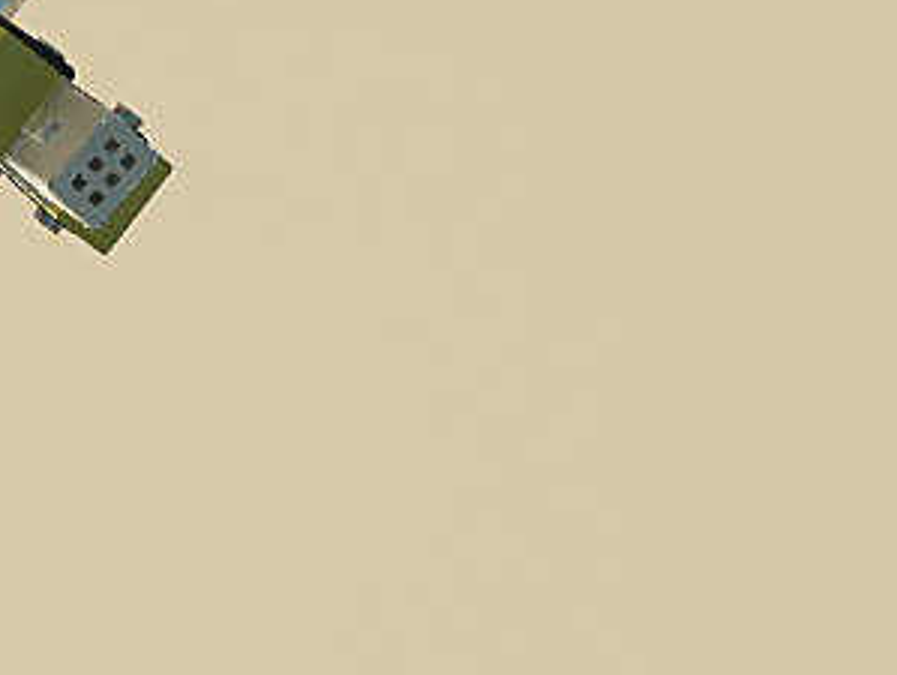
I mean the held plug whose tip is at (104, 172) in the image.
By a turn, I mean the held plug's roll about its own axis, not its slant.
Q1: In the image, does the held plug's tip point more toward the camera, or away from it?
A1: Toward

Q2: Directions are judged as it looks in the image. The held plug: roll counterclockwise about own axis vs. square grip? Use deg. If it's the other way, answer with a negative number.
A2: -5
